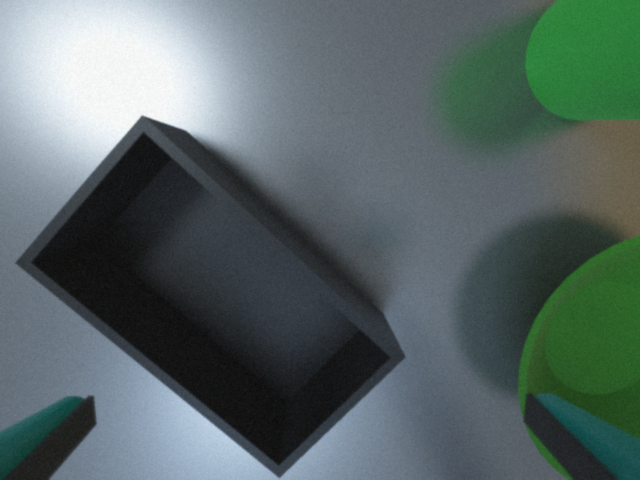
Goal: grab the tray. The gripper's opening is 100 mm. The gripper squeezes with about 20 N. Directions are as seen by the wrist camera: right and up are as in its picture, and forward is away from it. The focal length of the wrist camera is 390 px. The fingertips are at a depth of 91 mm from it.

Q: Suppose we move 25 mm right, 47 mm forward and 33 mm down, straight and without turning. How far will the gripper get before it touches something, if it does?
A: All the way
